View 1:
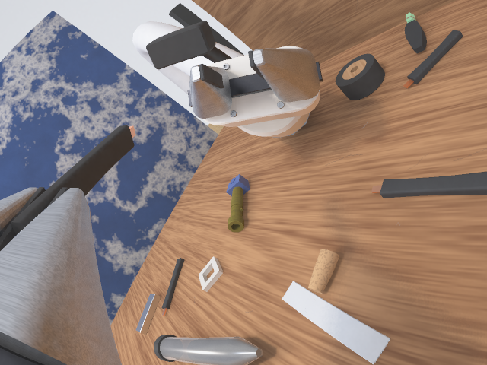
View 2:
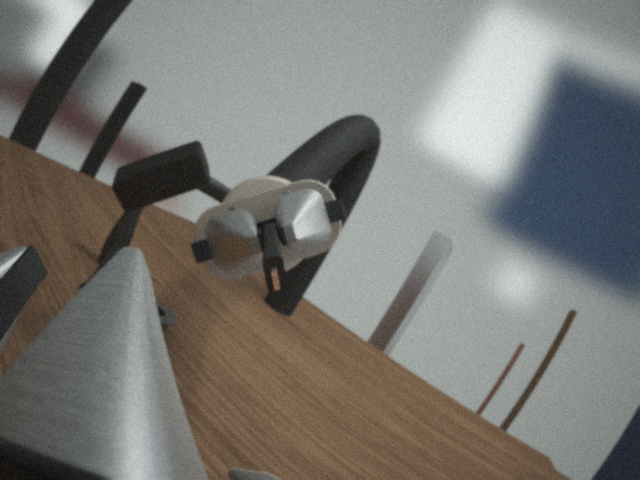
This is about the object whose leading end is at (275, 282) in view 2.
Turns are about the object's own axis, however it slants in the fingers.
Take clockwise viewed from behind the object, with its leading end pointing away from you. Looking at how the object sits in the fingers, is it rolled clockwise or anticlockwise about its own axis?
Anticlockwise

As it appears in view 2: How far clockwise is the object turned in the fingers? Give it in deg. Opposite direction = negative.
+7

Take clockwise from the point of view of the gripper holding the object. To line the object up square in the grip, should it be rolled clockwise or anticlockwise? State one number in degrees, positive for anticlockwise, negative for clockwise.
-7
